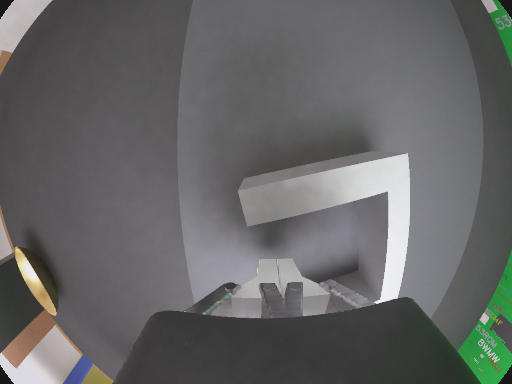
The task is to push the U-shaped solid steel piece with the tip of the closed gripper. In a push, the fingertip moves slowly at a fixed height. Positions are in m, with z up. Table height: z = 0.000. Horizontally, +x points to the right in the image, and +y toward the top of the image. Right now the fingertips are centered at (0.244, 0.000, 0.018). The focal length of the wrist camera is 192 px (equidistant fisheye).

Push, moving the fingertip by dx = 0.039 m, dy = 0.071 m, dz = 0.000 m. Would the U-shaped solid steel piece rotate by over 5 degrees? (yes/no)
yes
